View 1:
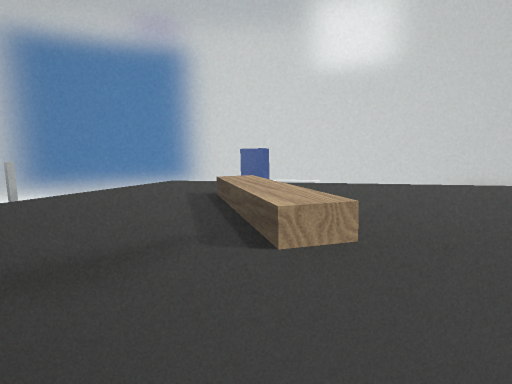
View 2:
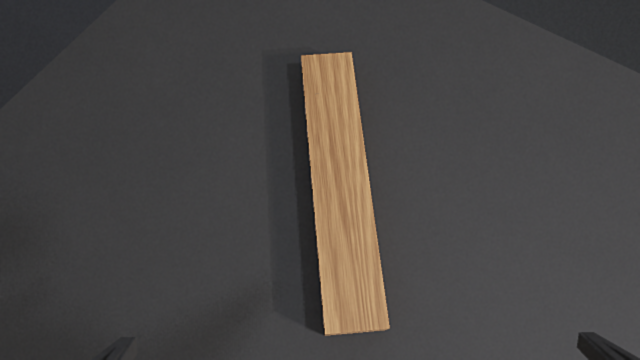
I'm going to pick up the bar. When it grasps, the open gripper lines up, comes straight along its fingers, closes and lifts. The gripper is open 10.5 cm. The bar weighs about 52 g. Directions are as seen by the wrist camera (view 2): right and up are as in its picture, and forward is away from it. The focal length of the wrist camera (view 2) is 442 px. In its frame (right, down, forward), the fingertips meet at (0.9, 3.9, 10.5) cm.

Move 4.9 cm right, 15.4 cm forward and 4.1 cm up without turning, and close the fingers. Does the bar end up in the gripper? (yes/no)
no

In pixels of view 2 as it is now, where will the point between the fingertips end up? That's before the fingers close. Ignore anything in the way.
(419, 176)

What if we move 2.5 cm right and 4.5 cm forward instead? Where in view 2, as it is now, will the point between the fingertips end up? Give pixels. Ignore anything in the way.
(419, 293)

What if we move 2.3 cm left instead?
(263, 342)

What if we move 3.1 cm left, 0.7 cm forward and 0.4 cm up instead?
(235, 315)
